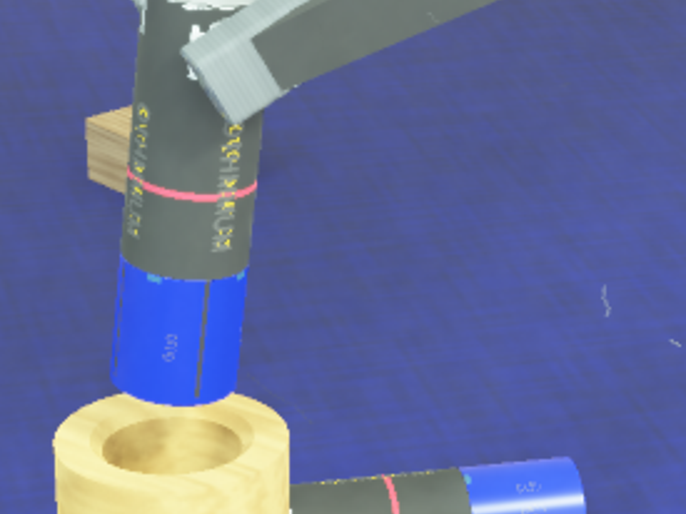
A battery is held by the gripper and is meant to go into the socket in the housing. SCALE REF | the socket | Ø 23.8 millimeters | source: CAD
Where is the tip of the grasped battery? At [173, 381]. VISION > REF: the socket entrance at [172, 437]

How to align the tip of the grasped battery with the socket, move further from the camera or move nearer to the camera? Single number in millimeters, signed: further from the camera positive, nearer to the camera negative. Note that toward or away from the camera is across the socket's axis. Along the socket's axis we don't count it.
1.6
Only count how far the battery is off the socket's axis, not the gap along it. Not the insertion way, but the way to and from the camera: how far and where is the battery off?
1.6 mm too close to the camera
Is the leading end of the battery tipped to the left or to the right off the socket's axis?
Left
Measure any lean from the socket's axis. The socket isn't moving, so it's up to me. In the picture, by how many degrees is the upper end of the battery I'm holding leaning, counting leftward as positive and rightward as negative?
-6°
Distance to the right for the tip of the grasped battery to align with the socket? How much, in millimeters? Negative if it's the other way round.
-0.5
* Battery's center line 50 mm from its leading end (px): [199, 104]
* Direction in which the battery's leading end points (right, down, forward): [-0.17, 0.91, 0.39]
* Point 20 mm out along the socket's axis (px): [168, 332]
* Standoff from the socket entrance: 11.5 mm
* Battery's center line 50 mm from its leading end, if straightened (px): [164, 104]
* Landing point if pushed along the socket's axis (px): [175, 441]
